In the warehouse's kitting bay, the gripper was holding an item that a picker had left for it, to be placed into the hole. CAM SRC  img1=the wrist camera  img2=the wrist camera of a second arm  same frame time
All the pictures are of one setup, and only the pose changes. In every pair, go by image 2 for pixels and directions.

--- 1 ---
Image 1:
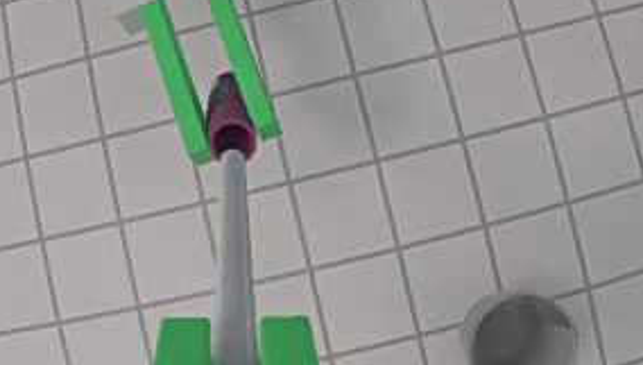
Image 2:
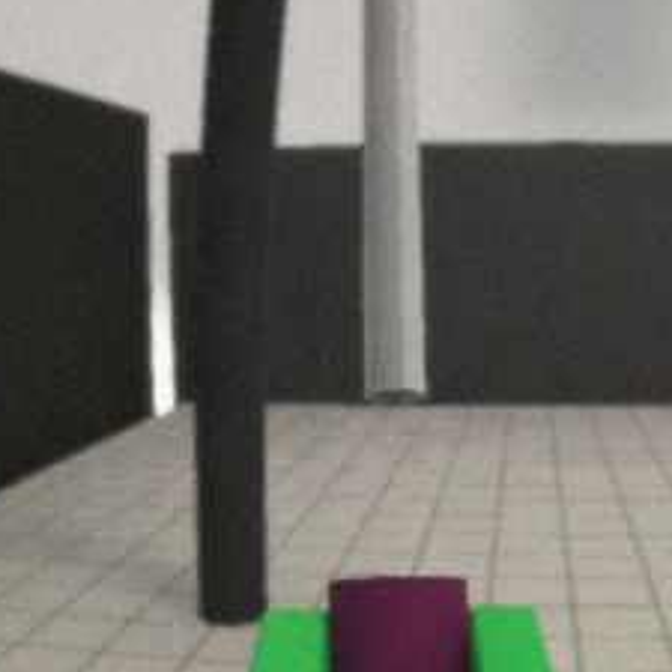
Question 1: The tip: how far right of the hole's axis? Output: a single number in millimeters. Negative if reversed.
0.0
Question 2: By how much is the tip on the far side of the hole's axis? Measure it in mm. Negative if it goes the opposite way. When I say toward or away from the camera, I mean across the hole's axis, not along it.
0.0
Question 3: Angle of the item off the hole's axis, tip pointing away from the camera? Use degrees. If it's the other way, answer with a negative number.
0
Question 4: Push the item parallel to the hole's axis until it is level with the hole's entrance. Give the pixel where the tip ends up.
[398, 582]

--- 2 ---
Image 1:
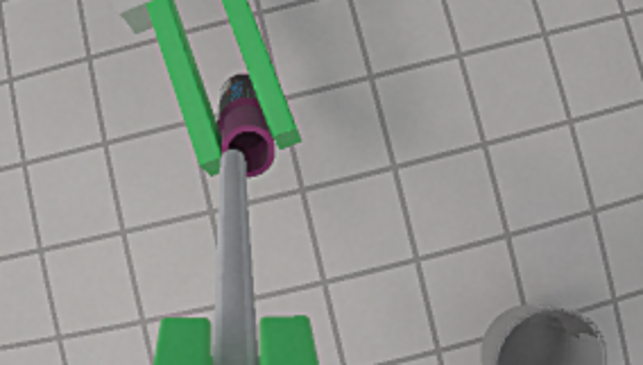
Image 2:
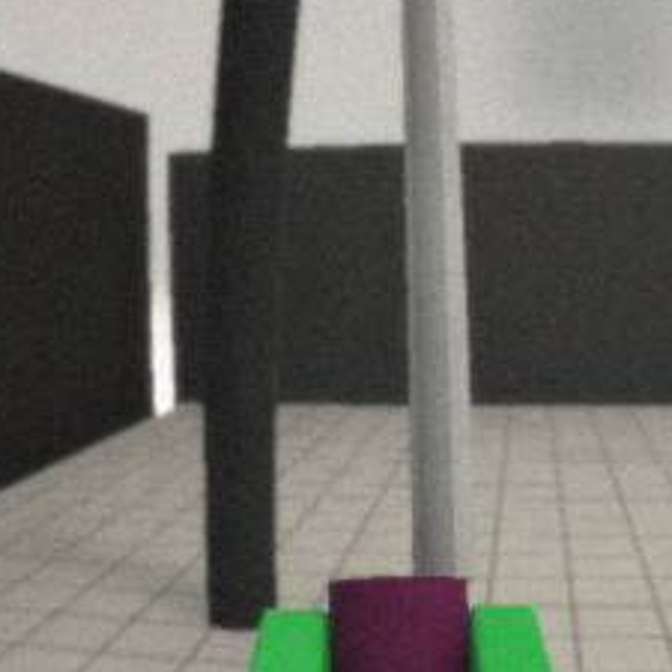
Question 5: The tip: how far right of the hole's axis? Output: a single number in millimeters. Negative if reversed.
6.0
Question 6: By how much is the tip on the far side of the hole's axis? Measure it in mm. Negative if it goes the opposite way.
1.2
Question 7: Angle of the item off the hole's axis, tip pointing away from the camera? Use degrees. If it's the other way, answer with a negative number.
0
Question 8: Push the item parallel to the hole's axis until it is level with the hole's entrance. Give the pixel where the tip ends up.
[444, 581]

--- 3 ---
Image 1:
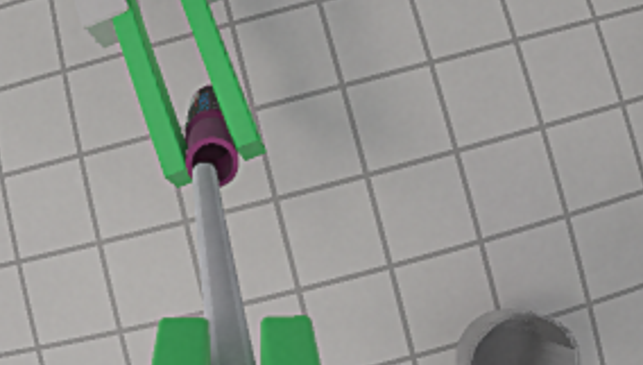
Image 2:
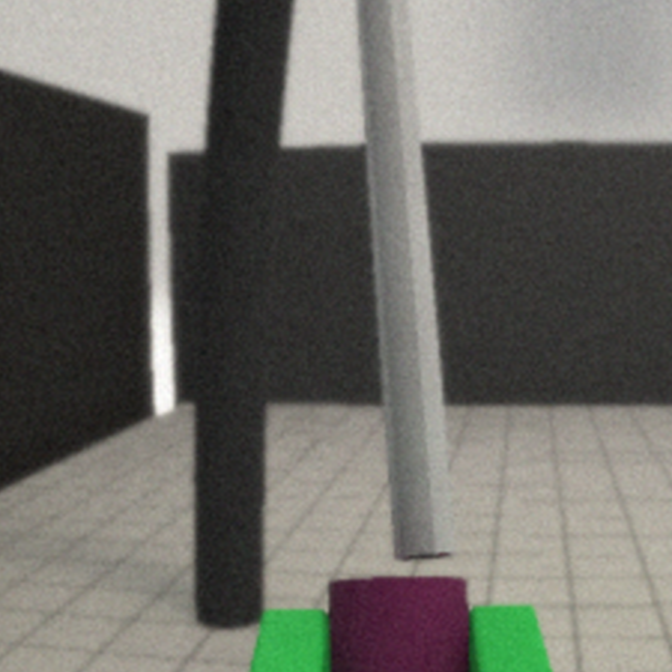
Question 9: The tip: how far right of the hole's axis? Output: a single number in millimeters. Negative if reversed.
3.6
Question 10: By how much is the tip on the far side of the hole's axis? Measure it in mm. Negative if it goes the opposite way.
1.7
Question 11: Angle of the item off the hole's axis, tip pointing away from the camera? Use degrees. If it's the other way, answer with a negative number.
0
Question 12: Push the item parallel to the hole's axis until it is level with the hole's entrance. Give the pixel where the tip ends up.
[426, 582]

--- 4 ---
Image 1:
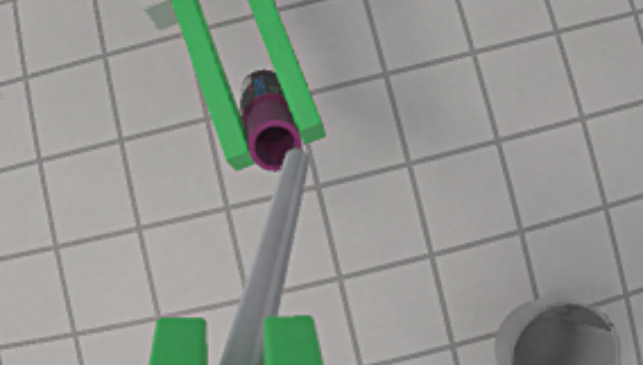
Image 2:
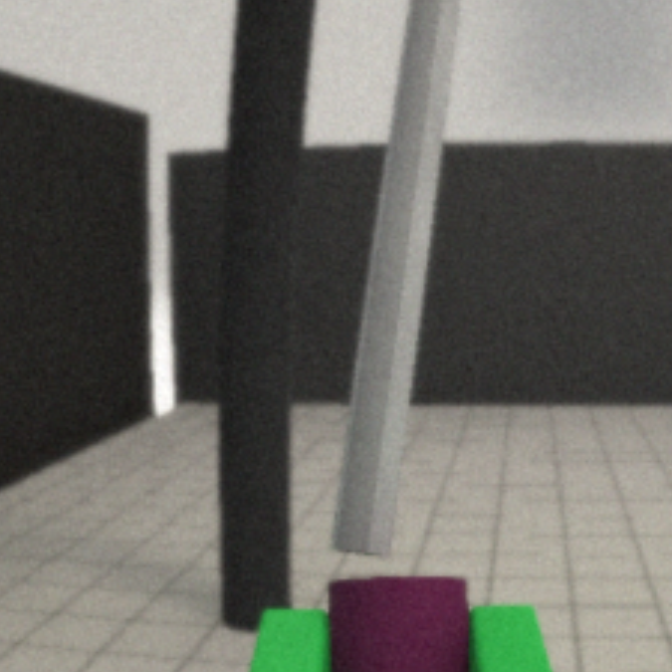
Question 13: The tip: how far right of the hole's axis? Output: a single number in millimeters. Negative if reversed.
-5.0
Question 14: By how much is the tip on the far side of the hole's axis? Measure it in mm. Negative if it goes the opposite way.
6.1
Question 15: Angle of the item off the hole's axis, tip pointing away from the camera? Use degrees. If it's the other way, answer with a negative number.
3
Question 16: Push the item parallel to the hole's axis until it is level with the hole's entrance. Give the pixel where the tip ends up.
[360, 586]

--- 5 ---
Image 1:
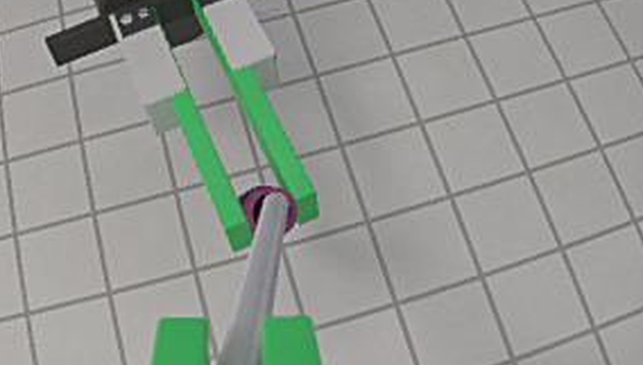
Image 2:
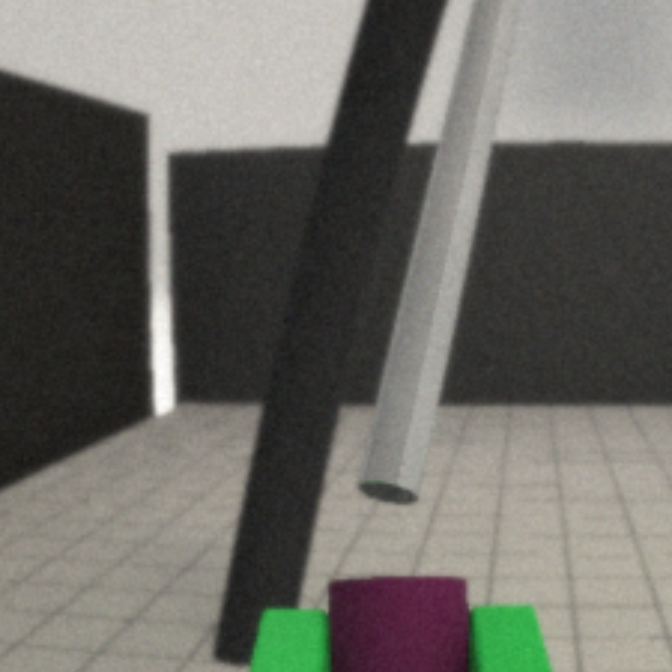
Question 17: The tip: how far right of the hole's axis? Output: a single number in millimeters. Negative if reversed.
-1.2
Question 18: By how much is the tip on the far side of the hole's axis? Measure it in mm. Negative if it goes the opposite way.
-2.5
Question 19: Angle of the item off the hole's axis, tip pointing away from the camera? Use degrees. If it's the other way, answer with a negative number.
-10
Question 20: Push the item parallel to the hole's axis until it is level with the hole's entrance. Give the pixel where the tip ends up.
[388, 580]

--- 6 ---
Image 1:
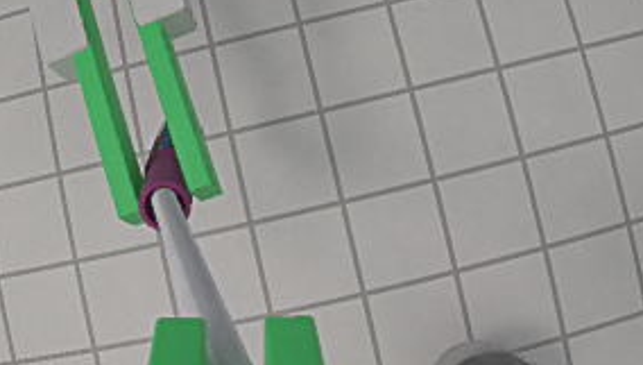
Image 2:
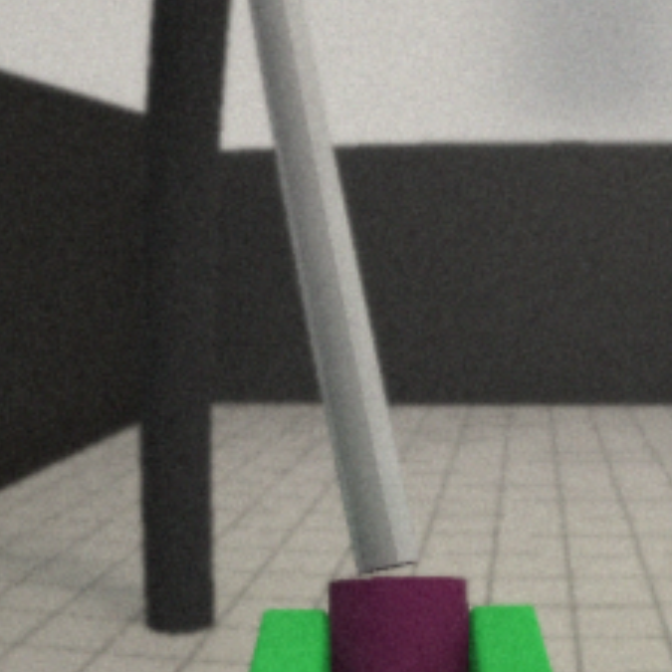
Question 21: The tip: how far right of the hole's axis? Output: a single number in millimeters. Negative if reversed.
-1.1
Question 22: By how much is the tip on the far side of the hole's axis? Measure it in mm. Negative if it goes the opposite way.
-2.7
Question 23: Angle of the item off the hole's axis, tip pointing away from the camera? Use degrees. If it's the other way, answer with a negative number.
2
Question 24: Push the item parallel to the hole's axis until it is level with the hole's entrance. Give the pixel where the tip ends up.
[389, 580]
